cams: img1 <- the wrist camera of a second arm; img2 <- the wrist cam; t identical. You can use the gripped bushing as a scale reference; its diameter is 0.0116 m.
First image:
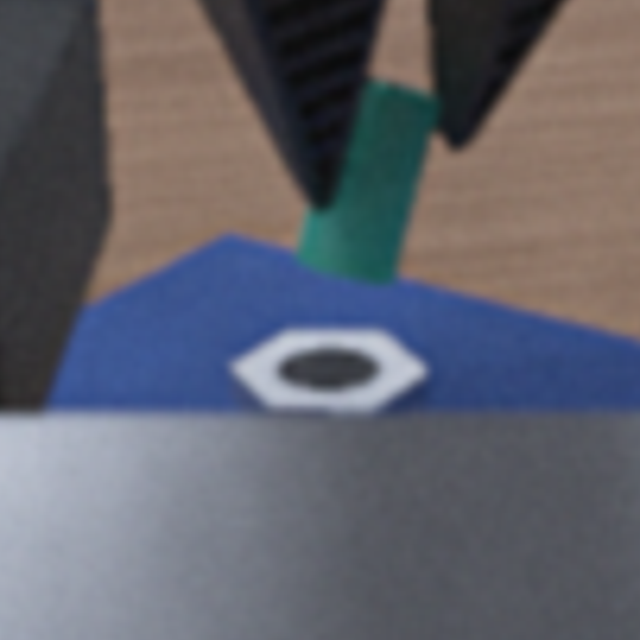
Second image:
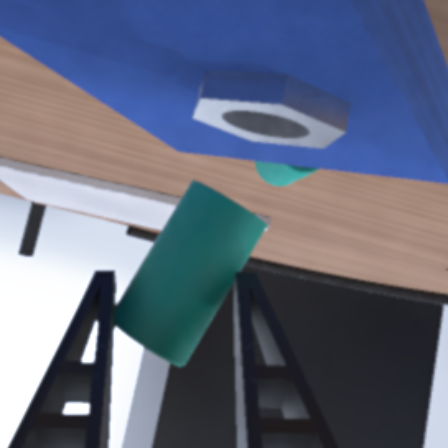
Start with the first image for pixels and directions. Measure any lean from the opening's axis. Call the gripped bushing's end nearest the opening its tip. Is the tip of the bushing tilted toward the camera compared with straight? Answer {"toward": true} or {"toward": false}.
{"toward": true}

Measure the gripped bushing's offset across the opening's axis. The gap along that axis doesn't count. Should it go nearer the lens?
Yes

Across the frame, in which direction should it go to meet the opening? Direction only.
left

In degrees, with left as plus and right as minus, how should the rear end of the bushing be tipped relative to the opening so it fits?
+15°

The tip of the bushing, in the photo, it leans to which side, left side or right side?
left
